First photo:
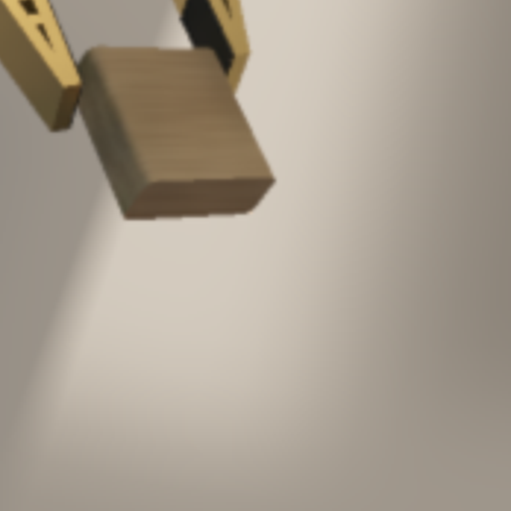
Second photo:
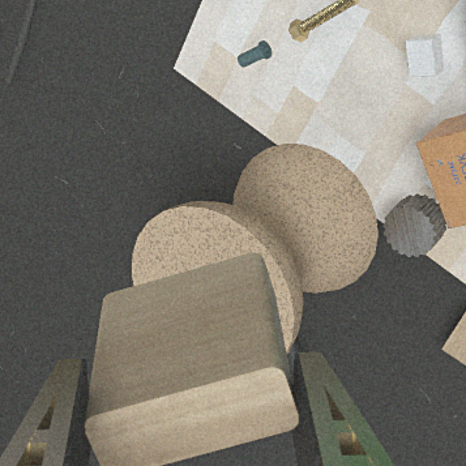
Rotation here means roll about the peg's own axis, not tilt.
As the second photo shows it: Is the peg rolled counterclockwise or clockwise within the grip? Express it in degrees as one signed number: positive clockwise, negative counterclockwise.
-17
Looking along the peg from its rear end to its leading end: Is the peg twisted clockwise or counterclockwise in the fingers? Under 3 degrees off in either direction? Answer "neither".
Counterclockwise
